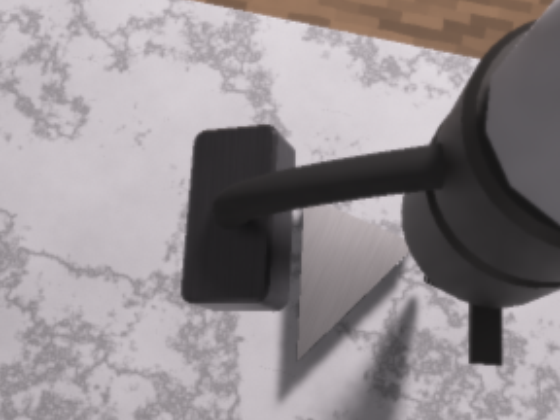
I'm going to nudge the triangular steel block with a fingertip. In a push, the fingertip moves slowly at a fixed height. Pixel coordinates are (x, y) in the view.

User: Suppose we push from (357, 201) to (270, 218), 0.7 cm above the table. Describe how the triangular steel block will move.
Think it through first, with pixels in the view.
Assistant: In the view, it goes mostly left.
The center of mass is at (338, 268).
The push's line passes above the center of mass.
Pushing left, above the center of mass, turns it counterclockwise.
Answer: It slides, and turns counterclockwise by about 25° (seen from above).
